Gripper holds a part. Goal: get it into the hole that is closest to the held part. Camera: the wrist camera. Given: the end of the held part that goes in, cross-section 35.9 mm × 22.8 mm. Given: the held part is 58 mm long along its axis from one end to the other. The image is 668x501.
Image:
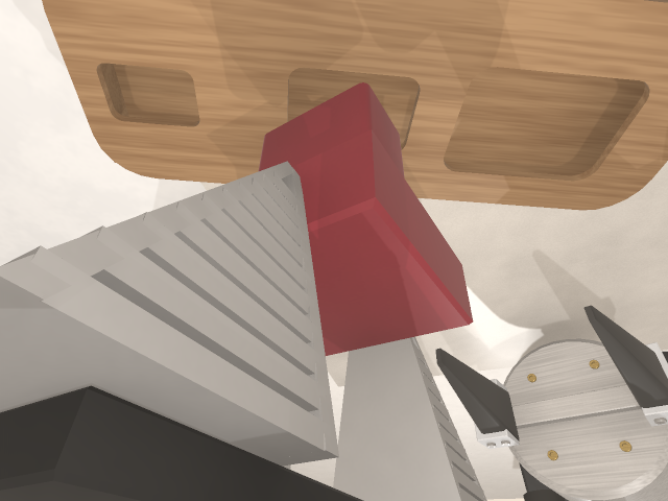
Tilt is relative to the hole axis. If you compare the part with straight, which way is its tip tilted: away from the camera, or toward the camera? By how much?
Toward the camera, 6 degrees

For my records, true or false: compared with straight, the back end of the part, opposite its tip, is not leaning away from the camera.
False

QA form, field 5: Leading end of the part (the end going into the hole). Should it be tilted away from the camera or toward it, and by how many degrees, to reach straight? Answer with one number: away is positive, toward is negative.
6°

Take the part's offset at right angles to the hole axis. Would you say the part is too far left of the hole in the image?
Yes

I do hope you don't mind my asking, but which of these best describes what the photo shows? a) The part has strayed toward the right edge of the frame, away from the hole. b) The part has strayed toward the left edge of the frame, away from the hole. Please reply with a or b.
b

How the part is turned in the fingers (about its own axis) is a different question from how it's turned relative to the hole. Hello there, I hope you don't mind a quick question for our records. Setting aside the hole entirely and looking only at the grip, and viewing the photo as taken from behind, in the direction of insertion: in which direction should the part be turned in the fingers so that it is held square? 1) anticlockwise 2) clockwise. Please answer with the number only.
2

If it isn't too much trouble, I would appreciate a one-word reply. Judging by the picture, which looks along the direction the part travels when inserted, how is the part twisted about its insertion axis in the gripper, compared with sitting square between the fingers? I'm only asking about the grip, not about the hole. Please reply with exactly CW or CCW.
CCW

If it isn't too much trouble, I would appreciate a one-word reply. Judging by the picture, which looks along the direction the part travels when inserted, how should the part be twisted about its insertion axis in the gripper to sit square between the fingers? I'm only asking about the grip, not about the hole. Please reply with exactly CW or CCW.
CW

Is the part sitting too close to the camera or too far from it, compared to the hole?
Too close

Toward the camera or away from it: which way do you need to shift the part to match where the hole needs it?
Away

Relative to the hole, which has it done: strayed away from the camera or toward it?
toward

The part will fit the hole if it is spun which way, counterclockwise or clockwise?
clockwise
